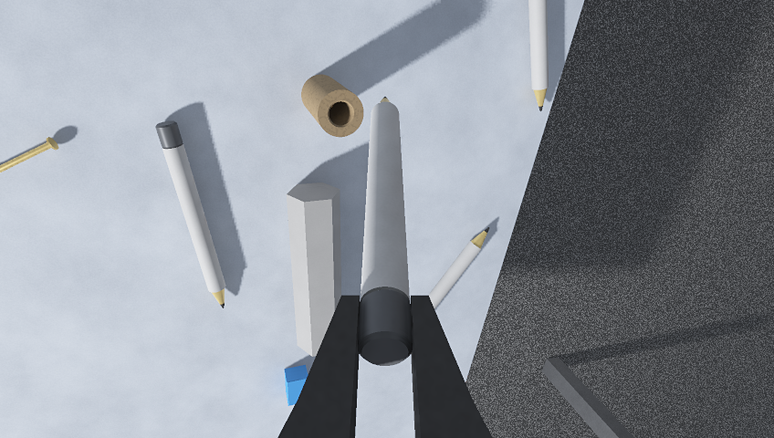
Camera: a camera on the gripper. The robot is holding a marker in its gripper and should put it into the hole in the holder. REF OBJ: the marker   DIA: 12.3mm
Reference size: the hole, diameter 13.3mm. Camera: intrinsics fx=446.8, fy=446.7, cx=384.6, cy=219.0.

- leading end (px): [385, 97]
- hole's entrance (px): [341, 113]
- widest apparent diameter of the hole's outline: 24 px
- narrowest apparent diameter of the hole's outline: 23 px
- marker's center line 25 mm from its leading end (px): [385, 121]
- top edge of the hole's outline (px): [340, 101]
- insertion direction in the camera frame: [-0.32, -0.42, 0.85]
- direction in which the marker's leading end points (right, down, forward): [0.00, -0.62, 0.79]
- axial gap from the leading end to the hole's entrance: 41.2 mm
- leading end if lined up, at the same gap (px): [361, 133]
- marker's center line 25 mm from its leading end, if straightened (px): [403, 109]
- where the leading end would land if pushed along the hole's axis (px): [361, 83]

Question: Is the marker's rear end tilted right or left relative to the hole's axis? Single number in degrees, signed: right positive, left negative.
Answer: -18

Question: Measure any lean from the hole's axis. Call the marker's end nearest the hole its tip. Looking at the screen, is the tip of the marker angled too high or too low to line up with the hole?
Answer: Too high

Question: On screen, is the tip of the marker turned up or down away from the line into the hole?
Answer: up

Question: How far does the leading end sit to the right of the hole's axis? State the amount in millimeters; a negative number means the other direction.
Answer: 11.9

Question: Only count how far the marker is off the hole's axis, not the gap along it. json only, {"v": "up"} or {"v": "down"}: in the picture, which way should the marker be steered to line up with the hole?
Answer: {"v": "down"}

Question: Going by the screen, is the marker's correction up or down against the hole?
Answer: The correction is down on the screen.
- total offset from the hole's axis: 19.8 mm
